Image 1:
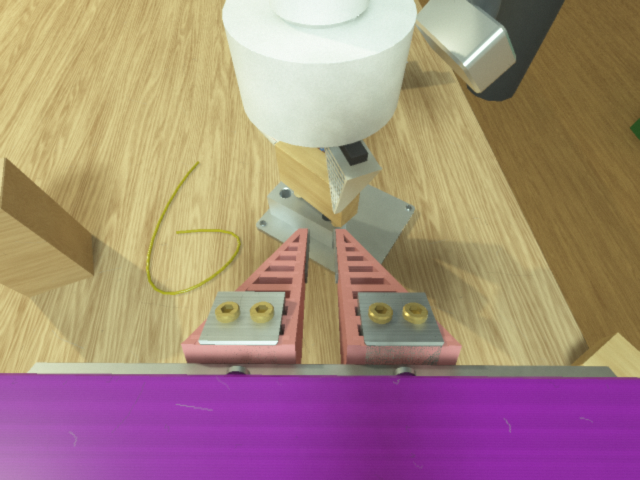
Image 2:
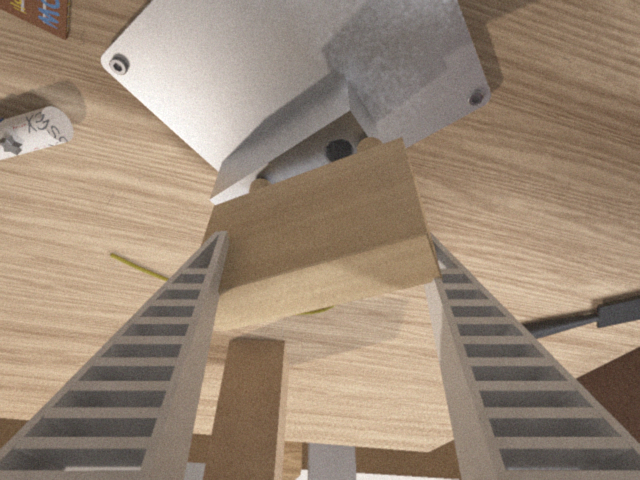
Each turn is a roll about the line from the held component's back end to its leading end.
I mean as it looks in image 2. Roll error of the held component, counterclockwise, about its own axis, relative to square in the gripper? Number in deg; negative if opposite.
23.9

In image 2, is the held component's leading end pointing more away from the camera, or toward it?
away

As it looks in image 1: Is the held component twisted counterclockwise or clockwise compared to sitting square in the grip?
counterclockwise

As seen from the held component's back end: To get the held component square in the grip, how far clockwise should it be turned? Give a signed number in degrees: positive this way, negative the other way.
23.9

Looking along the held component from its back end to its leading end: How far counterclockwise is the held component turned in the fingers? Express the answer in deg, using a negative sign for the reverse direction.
23.9
